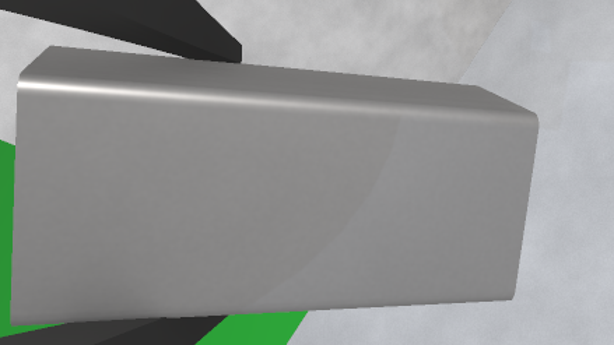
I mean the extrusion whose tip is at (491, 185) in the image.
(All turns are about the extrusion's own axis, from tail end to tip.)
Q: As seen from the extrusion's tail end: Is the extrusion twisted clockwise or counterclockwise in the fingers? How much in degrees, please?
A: Clockwise, 15°
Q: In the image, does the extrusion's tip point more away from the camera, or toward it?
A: Away
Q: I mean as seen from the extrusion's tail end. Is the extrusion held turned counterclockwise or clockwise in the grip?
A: Clockwise
